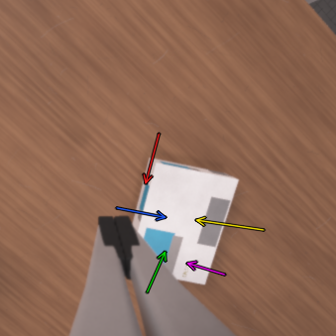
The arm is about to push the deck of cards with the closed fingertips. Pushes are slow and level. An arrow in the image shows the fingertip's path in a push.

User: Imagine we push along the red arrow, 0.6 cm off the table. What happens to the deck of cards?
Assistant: It slides, and turns counterclockwise by about 15° (seen from above).
